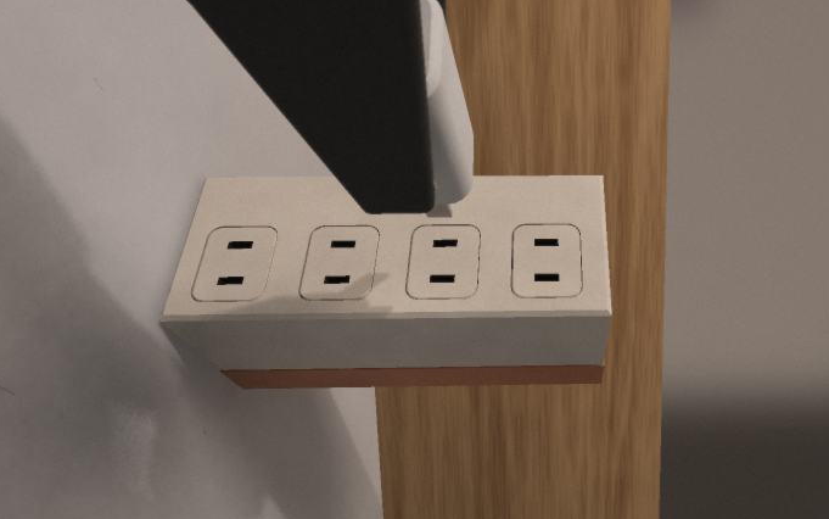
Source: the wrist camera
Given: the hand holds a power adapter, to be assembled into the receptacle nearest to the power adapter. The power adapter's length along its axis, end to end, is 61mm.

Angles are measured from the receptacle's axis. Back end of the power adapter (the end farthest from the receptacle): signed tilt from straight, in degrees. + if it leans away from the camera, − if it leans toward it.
-13.4°

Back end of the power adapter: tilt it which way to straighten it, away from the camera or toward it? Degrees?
Away from the camera, 13.4°

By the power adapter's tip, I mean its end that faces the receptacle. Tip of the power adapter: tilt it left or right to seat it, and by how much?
Left by 4.2°

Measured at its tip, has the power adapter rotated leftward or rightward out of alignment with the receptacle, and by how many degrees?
Rightward, 4.2°

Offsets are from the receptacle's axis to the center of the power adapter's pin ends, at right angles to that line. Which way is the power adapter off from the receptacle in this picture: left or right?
right

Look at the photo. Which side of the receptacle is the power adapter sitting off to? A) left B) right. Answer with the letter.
B

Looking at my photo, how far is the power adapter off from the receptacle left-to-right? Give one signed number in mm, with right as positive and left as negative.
+4.4 mm
